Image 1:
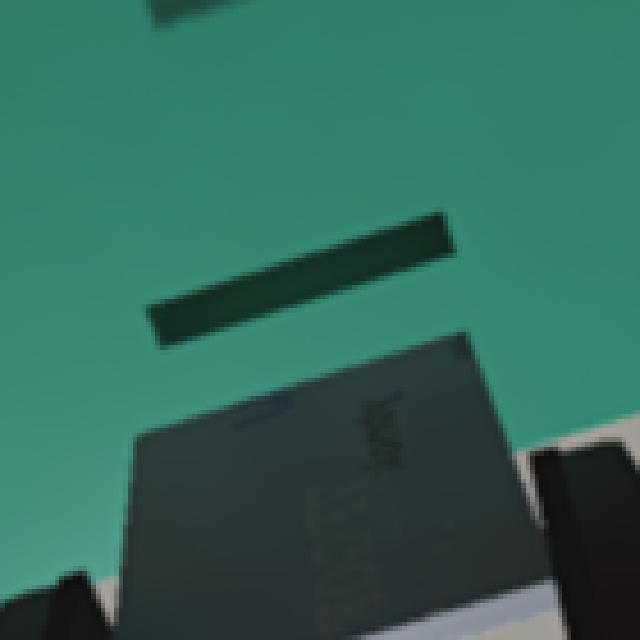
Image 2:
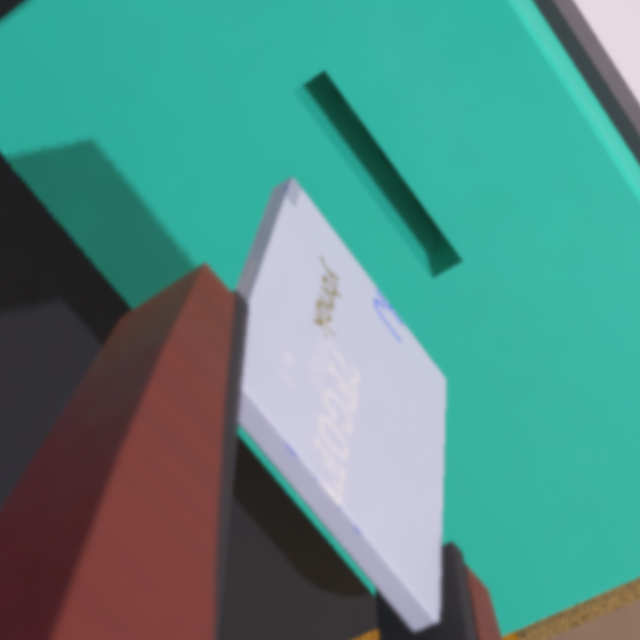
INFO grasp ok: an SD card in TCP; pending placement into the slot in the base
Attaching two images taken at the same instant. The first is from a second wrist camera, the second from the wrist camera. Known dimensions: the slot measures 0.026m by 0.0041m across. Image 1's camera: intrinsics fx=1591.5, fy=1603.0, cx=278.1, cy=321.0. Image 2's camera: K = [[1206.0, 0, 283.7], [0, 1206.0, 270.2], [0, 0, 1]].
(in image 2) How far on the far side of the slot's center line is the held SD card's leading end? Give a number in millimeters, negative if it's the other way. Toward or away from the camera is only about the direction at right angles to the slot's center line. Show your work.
Image 2: leading end at [362, 285], slot at [380, 178]
Image 1: leading end at [303, 395], slot at [300, 281]
Let g be the gap along the axis, d the offset away from image 2's camera, and s the offset to the right in image 2
s ≈ -0.1 mm
In image 2 it looks 9.7 mm out along the axis: 0.38 g + 0.92 d = 9.7
In image 1 it looks 7.8 mm out along the axis: 0.36 g - 0.49 d + 0.8 s = 7.8
Solving: g = 23.2 mm, d = 1.0 mm
=> +1.0
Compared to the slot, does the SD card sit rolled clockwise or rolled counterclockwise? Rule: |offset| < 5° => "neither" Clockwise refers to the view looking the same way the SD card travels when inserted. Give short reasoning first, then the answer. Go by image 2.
Across its leading end, its midline runs from [352, 291] to [371, 280]
Matched to the slot, that would run from [352, 291] to [371, 280]
So it's rolled about 0°
=> neither
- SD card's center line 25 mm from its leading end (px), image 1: [325, 588]
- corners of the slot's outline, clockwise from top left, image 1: [144, 307], [443, 209], [457, 254], [160, 350]
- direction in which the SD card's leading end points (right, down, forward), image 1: [-0.03, -0.38, 0.93]
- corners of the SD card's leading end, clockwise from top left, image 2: [273, 187], [292, 175], [446, 378], [426, 388]
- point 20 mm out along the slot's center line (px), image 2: [366, 260]
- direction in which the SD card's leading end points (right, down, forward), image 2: [0.13, -0.44, 0.89]
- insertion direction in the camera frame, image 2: [0.13, -0.45, 0.89]
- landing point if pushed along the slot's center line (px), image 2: [378, 185]
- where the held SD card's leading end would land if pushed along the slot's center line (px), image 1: [290, 276]
